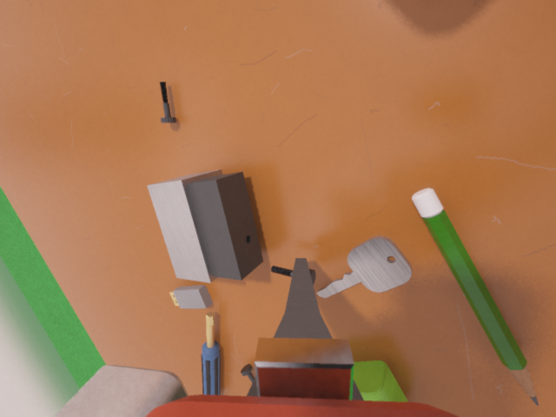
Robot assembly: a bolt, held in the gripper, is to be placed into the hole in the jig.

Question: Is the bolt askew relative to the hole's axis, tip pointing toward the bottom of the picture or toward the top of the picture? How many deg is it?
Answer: 8° up
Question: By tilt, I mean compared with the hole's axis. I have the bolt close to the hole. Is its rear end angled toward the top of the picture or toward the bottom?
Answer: Bottom
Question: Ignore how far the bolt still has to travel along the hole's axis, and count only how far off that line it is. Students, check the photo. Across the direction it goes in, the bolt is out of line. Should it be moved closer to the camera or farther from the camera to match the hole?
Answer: Closer
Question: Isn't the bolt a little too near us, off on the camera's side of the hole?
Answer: No
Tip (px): (272, 268)
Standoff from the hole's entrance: 13.5 mm
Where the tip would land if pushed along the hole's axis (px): (253, 266)
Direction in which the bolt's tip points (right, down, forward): [-0.88, -0.11, 0.47]
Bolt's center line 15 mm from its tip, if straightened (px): (295, 270)
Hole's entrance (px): (248, 239)
